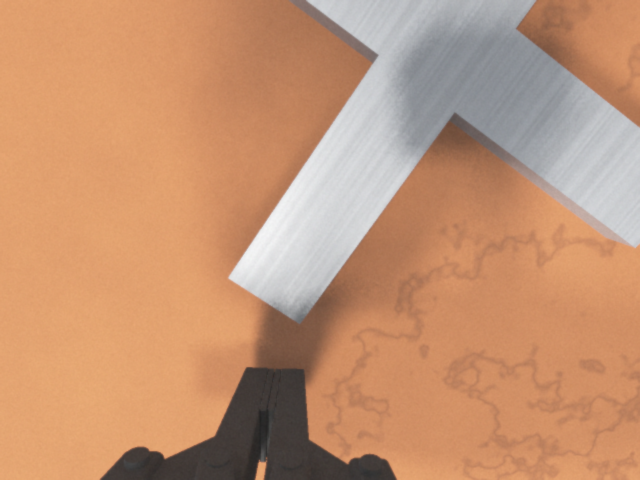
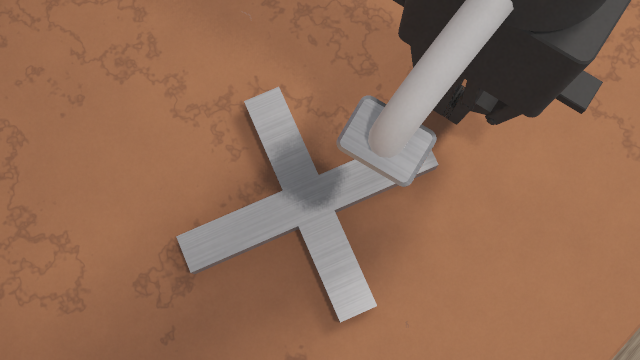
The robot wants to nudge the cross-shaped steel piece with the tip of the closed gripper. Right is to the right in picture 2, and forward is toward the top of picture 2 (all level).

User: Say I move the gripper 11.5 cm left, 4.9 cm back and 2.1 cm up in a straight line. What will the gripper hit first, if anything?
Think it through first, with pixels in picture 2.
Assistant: Path of the gripper's tip: [451, 107] to [244, 184]
Height above the table: 0.7 cm to 2.8 cm
After 1.9 cm, a finger hits the cross-shaped steel piece at [421, 131].
Answer: The cross-shaped steel piece
